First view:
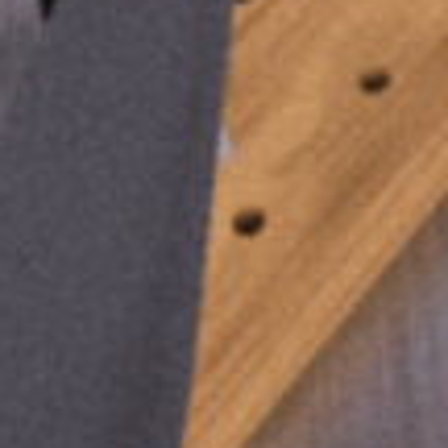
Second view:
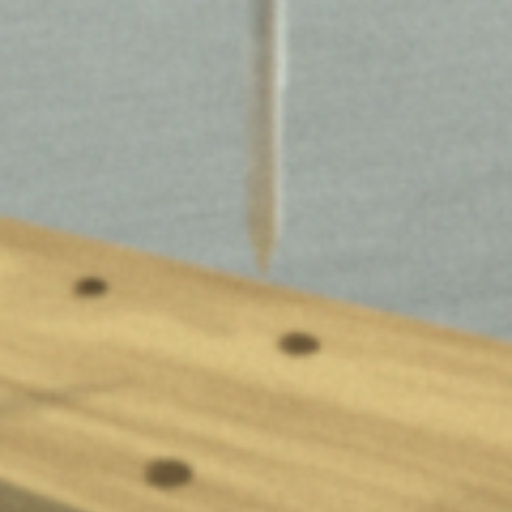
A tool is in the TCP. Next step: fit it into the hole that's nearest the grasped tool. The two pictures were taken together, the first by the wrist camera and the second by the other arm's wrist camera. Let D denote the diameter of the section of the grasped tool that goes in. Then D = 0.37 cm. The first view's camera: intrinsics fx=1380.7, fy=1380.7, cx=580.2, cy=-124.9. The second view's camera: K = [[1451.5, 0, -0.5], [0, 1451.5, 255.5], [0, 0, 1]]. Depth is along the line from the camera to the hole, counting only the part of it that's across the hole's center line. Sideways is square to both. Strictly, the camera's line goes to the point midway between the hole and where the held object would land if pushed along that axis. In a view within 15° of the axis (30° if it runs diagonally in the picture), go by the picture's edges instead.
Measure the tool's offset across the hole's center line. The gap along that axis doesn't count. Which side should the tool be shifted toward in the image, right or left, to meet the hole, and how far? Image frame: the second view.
Right, 4 mm
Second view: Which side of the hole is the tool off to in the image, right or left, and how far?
Left, 4 mm
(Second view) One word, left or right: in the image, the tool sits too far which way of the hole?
left
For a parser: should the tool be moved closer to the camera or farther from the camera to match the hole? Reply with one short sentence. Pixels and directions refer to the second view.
It should be moved farther from the camera.
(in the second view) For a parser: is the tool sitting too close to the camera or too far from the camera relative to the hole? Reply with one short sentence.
It is too close to the camera.
